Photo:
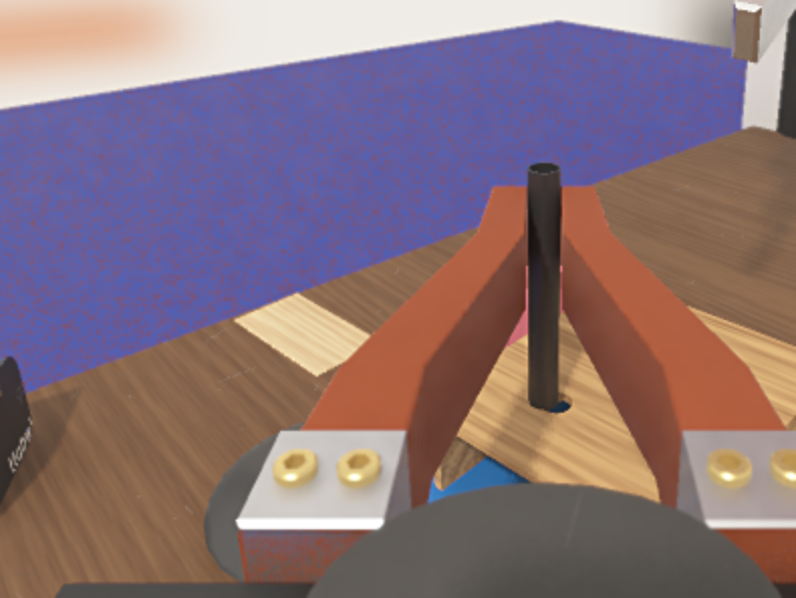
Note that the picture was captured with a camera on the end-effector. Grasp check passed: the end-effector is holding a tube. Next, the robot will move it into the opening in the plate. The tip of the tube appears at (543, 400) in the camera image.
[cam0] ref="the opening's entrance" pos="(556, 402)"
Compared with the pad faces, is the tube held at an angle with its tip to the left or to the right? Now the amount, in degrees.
0 deg
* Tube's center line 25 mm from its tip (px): (543, 323)
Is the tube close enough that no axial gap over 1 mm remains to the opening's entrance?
Yes
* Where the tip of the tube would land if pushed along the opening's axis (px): (543, 402)
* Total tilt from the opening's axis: 0 deg
